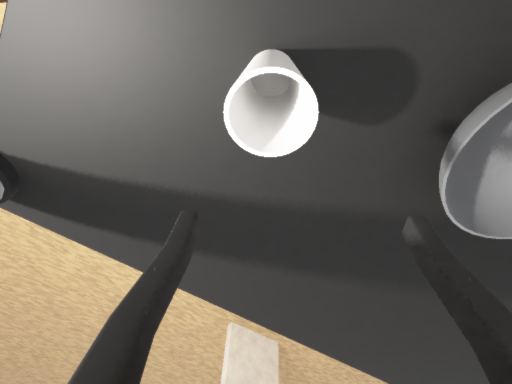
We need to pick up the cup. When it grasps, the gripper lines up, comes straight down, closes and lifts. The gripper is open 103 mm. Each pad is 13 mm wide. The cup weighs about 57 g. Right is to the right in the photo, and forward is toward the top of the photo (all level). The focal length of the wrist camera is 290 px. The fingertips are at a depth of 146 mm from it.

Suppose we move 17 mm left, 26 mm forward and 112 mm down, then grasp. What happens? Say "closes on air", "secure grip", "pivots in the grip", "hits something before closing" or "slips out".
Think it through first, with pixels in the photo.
Open fingertips: (201, 92) and (338, 93)
Their height above the table: 74 mm
Way in: clear.
The fingers overlap it by 23 mm from their tips.
Width at the pads: 64 mm
Once gripped, the pads press on it about 10° from head-on.
Weight: about 57 g
Center of mass: (270, 92), 9 mm horizontally from the middle of where it's gripped
The pads can hold that.
Answer: secure grip

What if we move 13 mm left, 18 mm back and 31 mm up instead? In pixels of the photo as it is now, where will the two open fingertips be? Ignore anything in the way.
(162, 292) and (386, 300)

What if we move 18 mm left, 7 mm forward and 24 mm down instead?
(174, 181) and (360, 184)

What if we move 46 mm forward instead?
(185, 138) and (441, 141)

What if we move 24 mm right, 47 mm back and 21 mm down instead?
(249, 251) and (407, 255)
